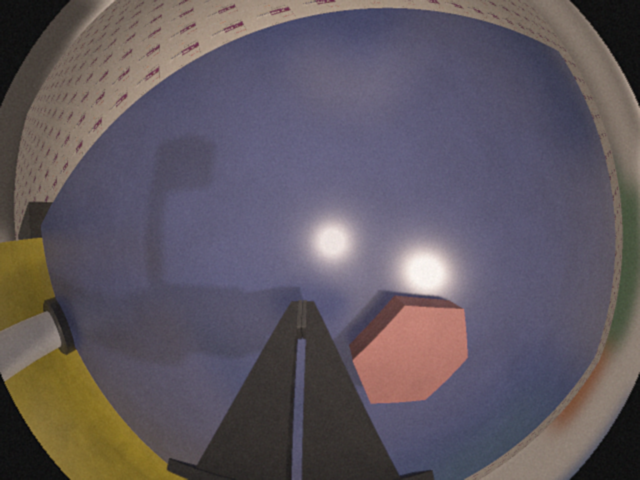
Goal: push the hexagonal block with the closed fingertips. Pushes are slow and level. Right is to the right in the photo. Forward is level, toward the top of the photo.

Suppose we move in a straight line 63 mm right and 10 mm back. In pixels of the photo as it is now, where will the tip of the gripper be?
(407, 317)

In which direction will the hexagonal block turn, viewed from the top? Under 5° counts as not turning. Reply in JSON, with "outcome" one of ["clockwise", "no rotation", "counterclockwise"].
{"outcome": "clockwise"}

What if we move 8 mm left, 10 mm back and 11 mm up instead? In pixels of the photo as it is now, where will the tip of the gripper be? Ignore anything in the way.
(287, 330)

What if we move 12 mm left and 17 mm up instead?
(277, 318)
